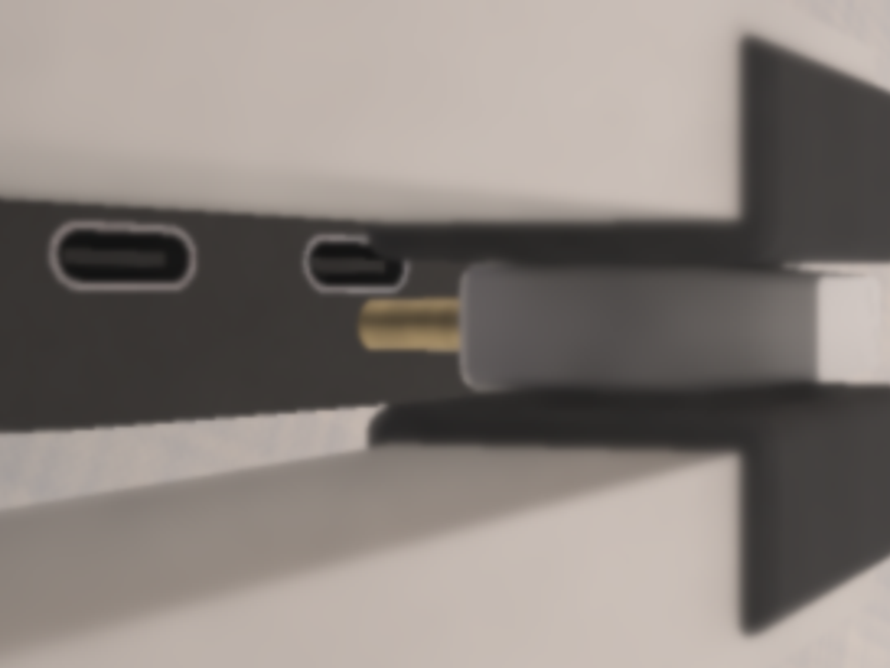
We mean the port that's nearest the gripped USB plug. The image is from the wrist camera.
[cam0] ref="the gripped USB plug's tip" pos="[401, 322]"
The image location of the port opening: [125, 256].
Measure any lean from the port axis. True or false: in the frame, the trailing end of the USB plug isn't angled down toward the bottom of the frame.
False
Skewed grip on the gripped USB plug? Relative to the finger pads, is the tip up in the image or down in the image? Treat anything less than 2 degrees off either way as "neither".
neither
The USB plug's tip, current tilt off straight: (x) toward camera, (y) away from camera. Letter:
x
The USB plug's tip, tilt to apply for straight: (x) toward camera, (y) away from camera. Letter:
y
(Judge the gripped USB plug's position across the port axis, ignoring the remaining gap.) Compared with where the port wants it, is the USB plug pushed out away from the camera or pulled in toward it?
Pushed out
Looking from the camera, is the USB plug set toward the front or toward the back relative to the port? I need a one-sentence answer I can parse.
It is set toward the back.
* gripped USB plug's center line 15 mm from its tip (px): [666, 324]
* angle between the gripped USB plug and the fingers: 90 degrees
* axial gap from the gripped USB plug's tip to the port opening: 18.4 mm
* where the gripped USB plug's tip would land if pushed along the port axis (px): [147, 332]
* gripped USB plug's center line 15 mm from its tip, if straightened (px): [642, 313]
